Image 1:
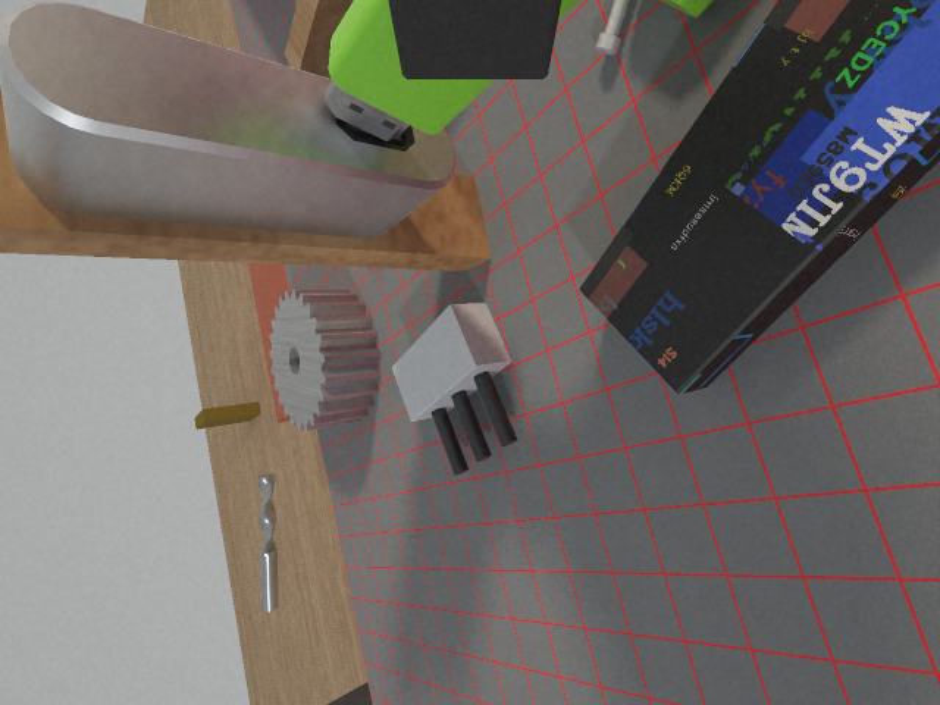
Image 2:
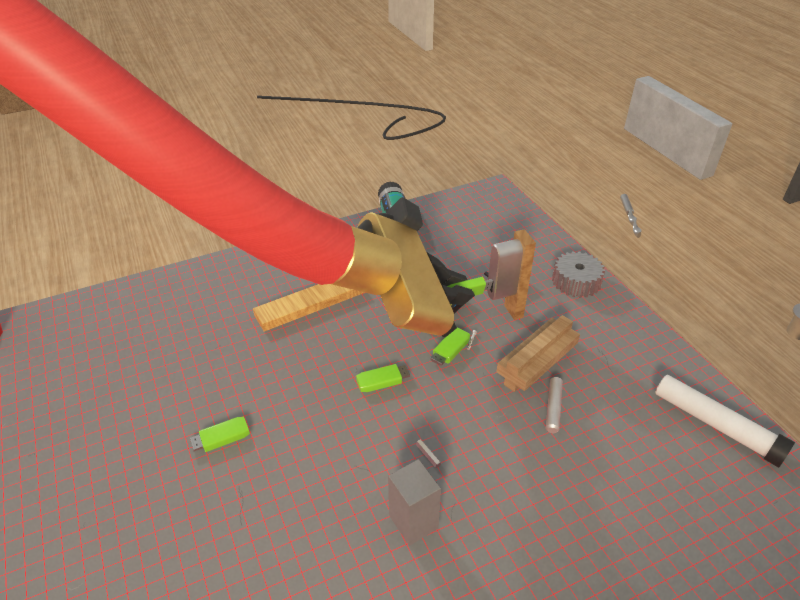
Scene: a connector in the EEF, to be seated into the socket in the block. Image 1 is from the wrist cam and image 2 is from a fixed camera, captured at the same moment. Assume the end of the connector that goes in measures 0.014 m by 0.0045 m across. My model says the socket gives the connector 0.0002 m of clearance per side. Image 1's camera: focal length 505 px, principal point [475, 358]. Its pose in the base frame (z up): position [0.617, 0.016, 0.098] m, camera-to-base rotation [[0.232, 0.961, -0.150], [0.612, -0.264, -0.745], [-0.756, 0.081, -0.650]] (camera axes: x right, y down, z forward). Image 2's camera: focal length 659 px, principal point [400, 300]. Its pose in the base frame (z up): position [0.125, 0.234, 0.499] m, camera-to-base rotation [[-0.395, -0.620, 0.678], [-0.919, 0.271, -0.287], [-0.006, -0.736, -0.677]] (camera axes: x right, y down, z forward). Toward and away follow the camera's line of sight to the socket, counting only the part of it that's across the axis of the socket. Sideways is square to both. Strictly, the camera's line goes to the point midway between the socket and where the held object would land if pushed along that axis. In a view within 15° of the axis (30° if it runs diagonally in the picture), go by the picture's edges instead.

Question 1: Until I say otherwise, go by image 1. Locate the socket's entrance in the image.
[376, 129]
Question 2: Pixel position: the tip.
[362, 119]
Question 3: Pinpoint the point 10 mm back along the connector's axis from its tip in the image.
[390, 84]
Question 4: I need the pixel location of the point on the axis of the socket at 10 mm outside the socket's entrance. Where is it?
[405, 96]
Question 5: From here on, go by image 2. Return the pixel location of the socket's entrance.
[491, 285]
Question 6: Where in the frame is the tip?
[490, 283]
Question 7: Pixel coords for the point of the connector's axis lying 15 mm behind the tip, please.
[477, 286]
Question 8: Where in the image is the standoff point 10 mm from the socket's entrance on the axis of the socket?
[482, 287]
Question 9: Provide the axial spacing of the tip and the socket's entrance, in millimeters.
1.1
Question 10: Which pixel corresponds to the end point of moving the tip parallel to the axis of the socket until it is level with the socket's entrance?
[491, 283]
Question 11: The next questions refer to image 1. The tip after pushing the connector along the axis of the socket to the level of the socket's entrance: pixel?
[359, 123]
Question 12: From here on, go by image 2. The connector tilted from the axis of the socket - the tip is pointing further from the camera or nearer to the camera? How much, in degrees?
0°
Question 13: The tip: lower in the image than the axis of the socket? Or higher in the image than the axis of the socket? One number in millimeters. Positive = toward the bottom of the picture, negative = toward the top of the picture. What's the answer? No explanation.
-2.2
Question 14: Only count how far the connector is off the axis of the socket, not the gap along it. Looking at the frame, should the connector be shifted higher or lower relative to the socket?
Lower
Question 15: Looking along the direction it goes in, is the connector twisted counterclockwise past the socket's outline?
No.
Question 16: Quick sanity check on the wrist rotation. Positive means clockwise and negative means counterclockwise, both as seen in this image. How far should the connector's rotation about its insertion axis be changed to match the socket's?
-14°
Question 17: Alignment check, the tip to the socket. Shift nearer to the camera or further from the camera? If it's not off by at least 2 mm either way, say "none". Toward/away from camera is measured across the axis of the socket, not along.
Further
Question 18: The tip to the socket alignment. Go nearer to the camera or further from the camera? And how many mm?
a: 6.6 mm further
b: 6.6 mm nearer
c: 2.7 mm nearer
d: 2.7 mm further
d
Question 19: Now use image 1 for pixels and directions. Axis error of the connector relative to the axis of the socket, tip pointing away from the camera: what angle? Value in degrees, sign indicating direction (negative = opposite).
0
